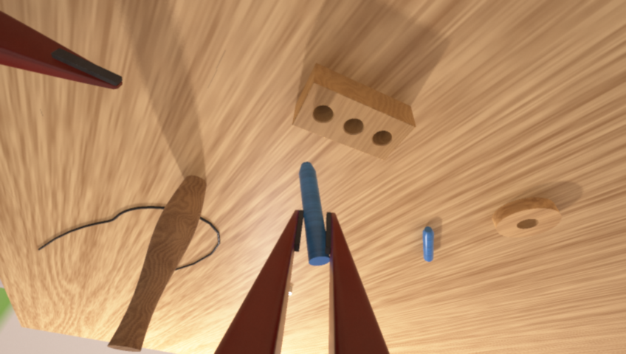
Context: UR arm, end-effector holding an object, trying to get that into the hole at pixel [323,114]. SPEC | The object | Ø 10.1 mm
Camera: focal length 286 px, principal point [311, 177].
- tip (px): [306, 165]
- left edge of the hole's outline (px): [313, 113]
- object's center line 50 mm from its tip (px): [316, 242]
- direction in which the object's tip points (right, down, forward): [-0.11, -0.77, 0.63]
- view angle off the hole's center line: 37 degrees
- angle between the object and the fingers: 21 degrees
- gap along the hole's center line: 14.2 mm
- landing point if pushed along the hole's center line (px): [308, 148]
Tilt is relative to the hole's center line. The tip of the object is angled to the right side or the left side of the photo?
It is angled to the left side.
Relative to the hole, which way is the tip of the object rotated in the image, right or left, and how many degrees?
Left, 10 degrees
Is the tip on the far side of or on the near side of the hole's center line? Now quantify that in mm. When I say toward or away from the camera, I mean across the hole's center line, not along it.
far side, 27.1 mm
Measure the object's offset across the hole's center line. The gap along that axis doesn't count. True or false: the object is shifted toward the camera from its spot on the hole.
False
